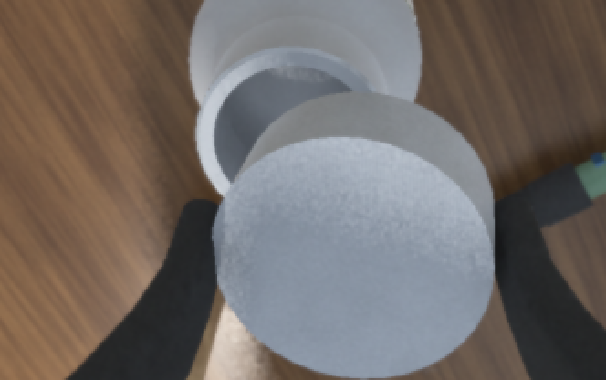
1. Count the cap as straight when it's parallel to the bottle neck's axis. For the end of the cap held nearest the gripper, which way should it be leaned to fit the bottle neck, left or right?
right

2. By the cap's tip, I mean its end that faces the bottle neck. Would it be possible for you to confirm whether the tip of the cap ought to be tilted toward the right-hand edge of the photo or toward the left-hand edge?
It ought to be tilted toward the left-hand edge.

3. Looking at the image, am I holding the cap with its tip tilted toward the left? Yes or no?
No

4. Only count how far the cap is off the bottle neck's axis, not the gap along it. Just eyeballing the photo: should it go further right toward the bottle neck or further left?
It should go further left.

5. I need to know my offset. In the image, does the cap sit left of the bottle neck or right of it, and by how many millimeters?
Right of it, 12.7 mm
